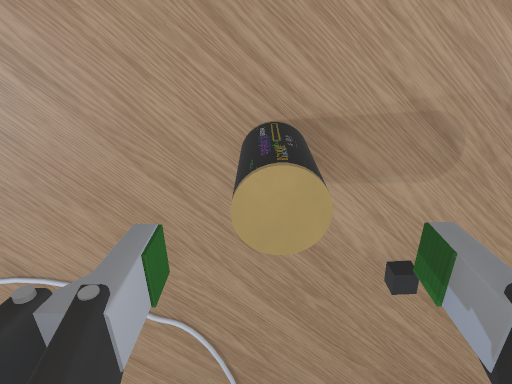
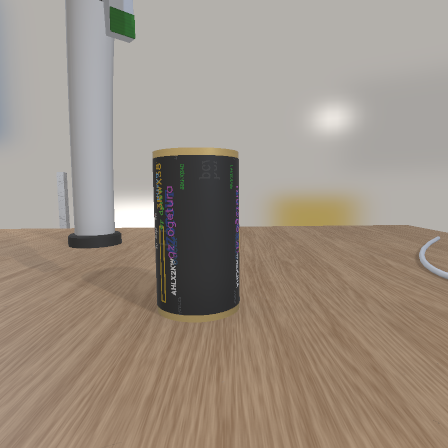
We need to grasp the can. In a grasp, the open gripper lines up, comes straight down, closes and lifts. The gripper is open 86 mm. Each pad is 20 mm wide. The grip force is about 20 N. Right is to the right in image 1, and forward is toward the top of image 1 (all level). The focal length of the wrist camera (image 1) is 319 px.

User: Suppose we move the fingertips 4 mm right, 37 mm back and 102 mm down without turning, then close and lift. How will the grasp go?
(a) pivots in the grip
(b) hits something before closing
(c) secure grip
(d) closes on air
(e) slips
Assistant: c

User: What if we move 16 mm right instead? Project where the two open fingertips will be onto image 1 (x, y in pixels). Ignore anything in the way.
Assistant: [211, 248] and [464, 247]

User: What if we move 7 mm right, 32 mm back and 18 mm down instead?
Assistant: [203, 285] and [400, 284]

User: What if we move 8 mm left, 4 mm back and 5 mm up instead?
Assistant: [139, 267] and [398, 266]

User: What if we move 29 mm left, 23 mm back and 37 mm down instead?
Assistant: [132, 242] and [311, 241]

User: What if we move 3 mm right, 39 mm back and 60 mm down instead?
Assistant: [208, 243] and [360, 242]

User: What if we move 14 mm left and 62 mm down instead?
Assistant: [172, 179] and [337, 178]

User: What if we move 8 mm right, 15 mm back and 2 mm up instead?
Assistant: [192, 288] and [434, 287]
